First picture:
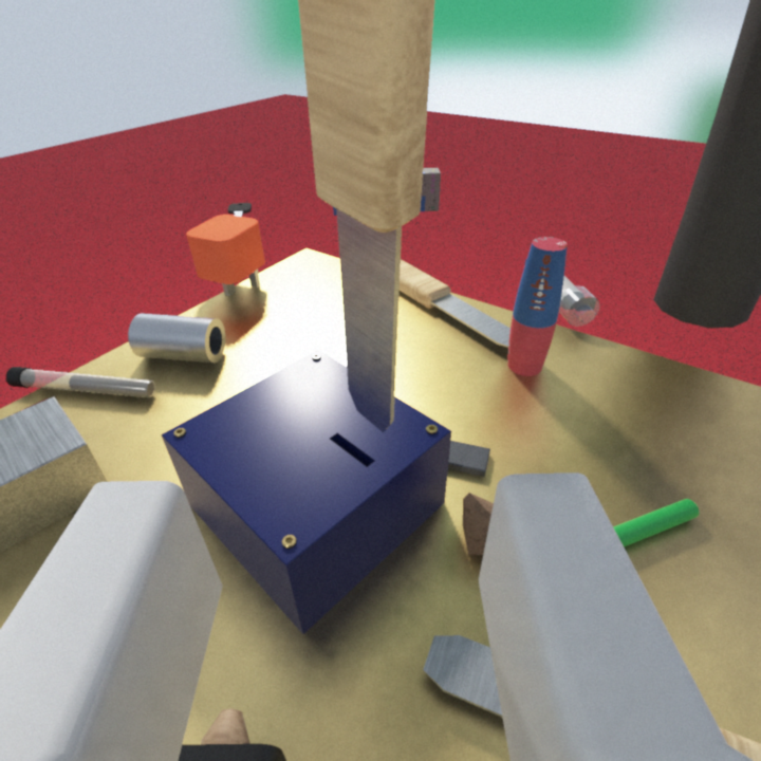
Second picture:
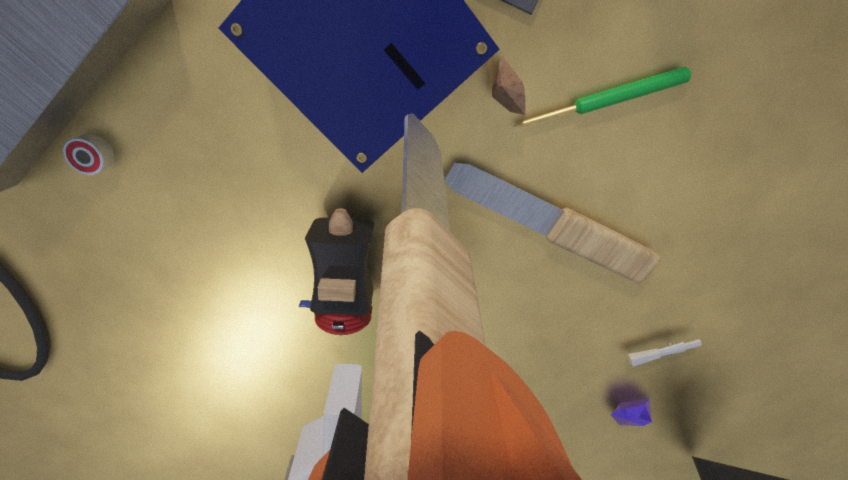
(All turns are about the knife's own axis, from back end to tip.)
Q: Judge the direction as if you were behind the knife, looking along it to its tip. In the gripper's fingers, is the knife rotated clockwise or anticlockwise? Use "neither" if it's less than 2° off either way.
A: Clockwise

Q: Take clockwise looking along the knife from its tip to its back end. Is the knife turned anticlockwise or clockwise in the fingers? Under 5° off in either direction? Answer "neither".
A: Anticlockwise

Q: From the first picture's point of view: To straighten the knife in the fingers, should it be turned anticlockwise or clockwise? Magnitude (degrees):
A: Anticlockwise, 7.3°
